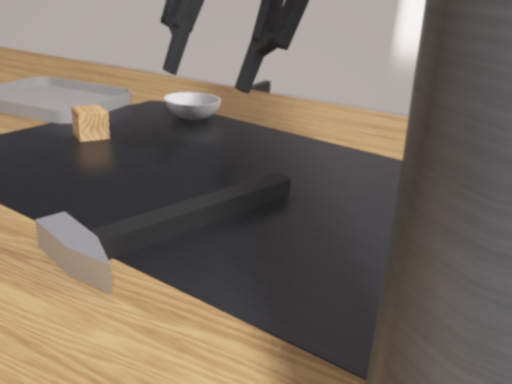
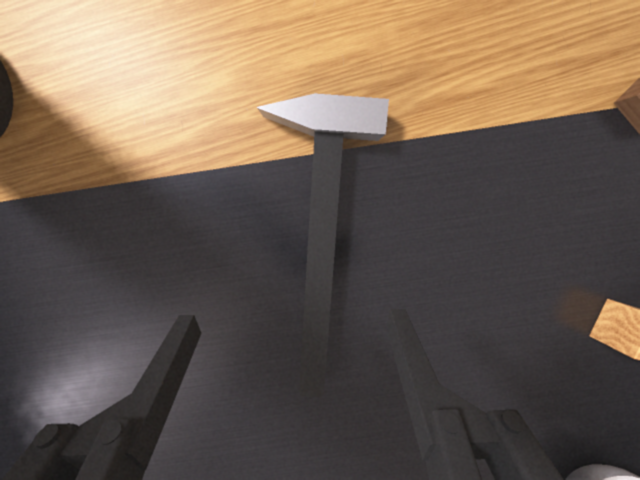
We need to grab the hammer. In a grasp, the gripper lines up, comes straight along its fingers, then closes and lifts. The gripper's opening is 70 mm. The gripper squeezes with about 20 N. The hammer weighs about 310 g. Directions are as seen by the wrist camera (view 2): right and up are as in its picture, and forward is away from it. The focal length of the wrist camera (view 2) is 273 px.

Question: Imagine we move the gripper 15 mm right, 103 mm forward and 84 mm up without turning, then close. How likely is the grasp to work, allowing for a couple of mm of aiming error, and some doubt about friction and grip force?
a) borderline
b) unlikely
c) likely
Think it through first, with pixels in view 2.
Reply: Open fingertips: (279, 169) and (373, 167)
Their height above the table: 7 mm
Way in: clear.
The fingers overlap it by 13 mm from their tips.
Width at the pads: 20 mm
Once gripped, the pads press on it head-on.
Weight: about 310 g
Center of mass: (331, 140)
The pads can hold that.
Answer: c
